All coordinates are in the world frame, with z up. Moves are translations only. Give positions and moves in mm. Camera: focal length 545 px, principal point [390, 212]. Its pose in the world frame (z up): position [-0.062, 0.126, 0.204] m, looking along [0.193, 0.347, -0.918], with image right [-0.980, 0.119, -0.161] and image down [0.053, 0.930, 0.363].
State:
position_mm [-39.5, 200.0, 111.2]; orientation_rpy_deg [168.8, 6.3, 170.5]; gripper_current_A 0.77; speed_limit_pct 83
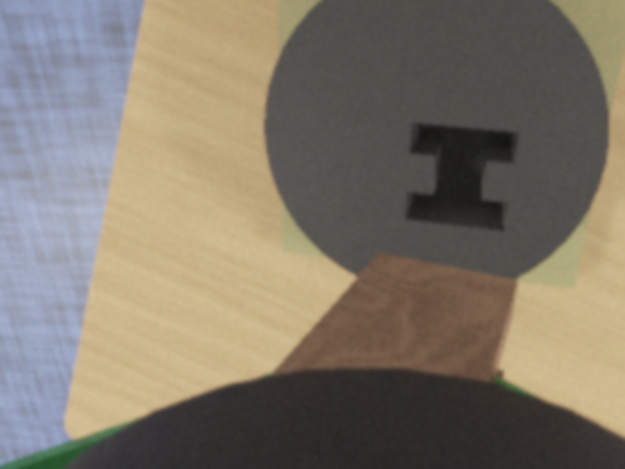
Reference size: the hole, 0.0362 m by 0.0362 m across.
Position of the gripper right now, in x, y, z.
[-39.5, 200.0, 111.2]
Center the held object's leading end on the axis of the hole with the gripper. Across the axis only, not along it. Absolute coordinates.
[-42.6, 182.0, 111.2]
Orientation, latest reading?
[168.8, 6.3, 170.5]
